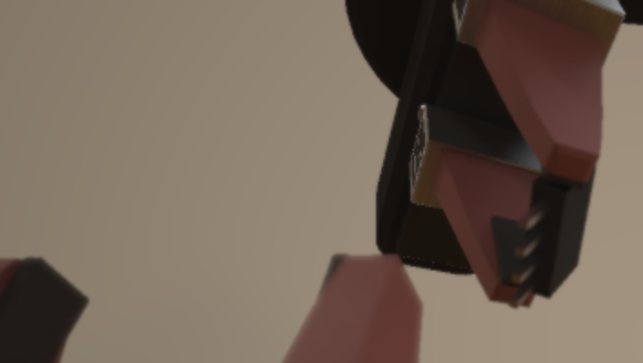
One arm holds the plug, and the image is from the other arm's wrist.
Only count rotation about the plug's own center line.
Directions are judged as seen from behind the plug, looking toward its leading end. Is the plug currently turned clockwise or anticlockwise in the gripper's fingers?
Clockwise

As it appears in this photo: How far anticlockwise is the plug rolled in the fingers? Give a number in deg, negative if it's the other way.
14

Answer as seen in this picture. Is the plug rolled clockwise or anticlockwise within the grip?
Anticlockwise
